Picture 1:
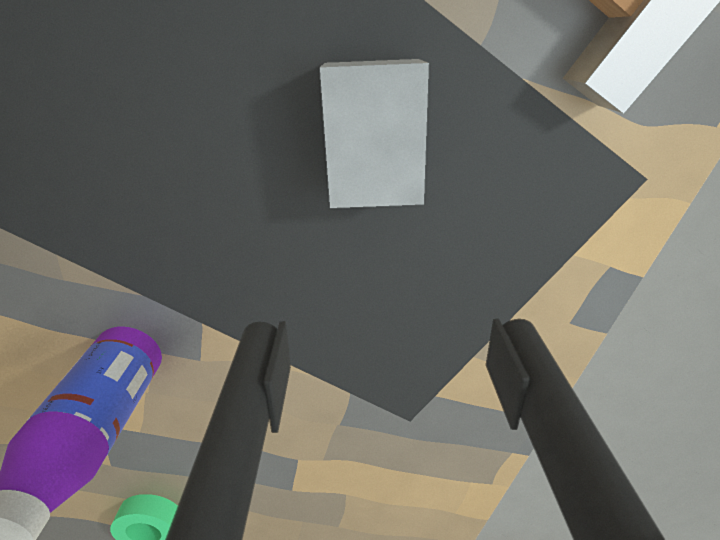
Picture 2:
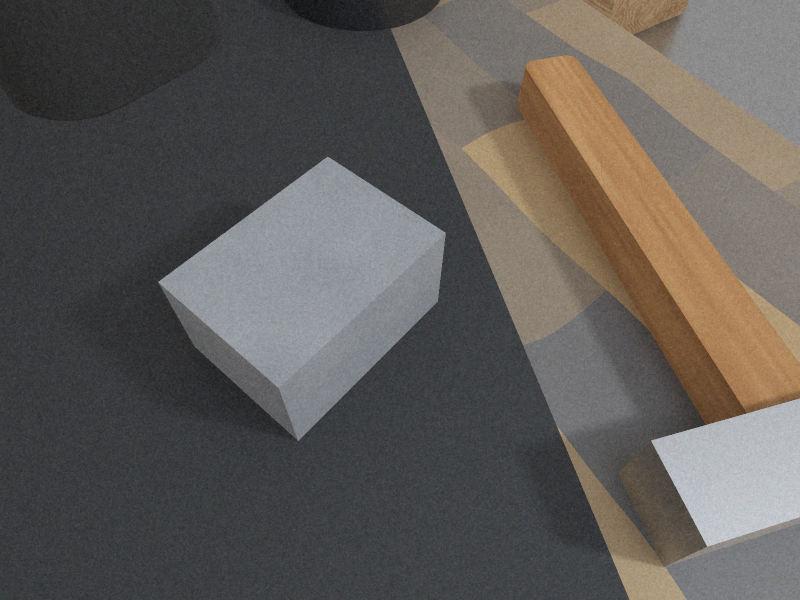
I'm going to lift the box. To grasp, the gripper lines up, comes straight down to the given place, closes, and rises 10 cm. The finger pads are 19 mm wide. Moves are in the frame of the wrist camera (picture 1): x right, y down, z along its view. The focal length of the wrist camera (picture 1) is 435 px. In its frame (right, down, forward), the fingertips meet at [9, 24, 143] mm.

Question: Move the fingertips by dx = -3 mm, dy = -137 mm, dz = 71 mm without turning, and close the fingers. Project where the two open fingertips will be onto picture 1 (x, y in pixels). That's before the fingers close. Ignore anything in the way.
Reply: [305, 41] and [439, 40]

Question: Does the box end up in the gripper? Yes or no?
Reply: No
